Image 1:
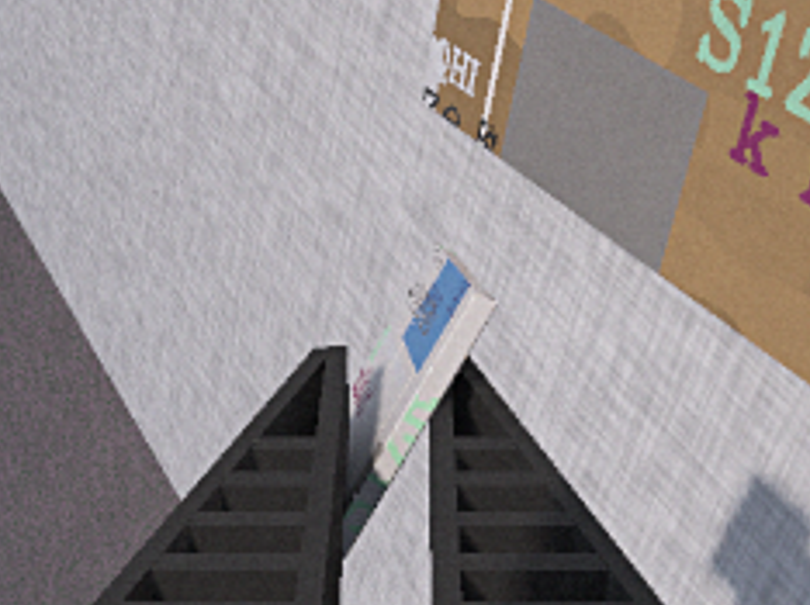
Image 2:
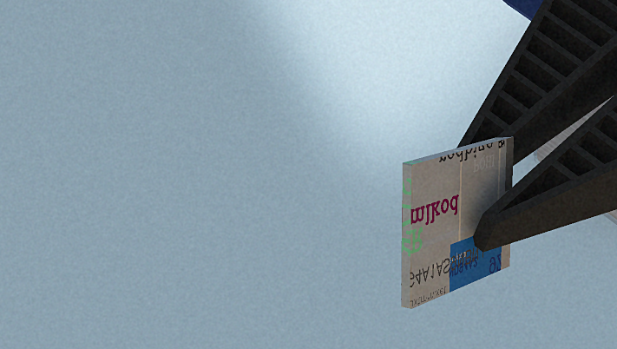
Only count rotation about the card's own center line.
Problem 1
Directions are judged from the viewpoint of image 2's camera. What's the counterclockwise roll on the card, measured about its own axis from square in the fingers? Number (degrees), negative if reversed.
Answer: 31

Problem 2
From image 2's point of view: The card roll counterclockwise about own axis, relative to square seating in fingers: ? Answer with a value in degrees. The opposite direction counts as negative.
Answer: 31

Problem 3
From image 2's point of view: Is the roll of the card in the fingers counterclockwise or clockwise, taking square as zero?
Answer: Counterclockwise

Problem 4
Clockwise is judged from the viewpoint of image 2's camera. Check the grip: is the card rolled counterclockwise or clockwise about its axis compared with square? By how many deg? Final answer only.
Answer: Counterclockwise, 31 degrees
